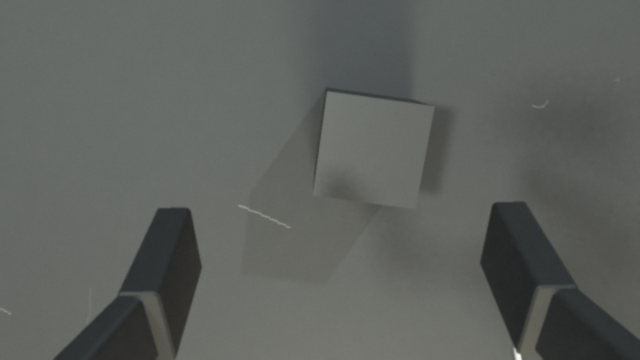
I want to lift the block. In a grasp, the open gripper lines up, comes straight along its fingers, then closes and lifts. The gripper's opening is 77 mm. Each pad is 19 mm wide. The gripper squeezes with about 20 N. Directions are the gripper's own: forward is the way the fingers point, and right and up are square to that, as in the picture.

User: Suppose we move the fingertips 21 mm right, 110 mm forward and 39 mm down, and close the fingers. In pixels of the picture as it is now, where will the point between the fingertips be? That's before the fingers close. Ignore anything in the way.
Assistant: [372, 157]

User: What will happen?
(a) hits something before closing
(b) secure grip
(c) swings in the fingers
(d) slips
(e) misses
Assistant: b

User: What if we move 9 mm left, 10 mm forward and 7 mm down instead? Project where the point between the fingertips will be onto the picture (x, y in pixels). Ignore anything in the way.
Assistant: [308, 233]

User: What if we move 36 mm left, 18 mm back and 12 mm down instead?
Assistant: [200, 322]

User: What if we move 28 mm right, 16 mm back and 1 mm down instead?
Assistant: [461, 282]

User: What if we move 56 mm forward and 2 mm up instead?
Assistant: [334, 133]
